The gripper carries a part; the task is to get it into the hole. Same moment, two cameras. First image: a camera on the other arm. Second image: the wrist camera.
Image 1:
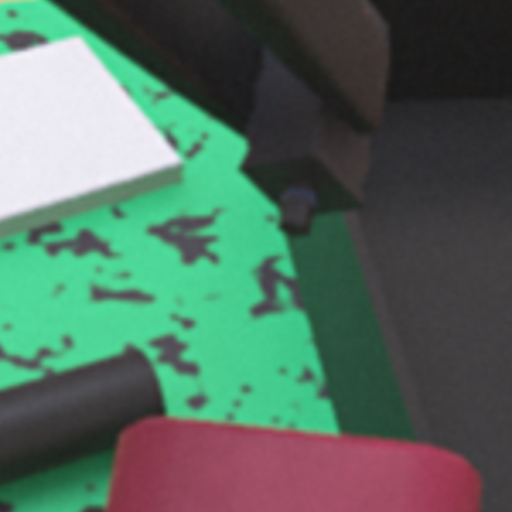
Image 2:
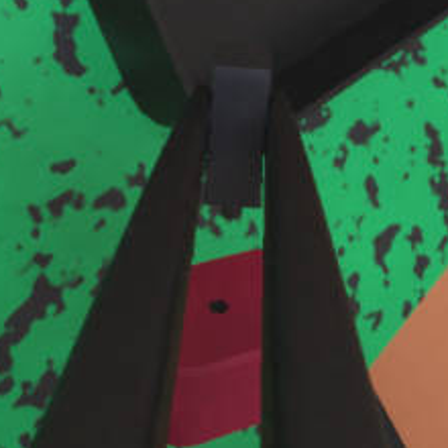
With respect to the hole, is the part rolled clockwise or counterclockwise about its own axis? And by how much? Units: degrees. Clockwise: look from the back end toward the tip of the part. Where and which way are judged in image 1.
Hard to tell from this view: somewhere between 54° clockwise and 24° clockwise. I'd look again from closer, or from another side.
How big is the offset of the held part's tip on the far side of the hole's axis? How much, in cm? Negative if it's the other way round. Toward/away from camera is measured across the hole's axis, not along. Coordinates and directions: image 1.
-0.6
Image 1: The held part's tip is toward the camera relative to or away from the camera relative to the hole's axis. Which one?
Toward
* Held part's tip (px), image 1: [293, 230]
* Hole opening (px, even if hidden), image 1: [283, 468]
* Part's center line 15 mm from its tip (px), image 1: [314, 113]
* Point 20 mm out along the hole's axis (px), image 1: [310, 292]
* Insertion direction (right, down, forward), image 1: [-0.13, 0.88, -0.47]
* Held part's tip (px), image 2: [231, 214]
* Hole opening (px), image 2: [218, 306]
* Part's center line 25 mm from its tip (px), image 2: [240, 82]
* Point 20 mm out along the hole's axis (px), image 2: [225, 214]
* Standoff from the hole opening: 2.4 cm
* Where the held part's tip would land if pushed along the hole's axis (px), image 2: [221, 331]
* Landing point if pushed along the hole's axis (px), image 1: [258, 446]
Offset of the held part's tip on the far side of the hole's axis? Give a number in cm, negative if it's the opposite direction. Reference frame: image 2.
-0.6
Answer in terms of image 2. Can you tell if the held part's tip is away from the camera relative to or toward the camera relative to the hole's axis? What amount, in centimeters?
Toward, 0.6 cm
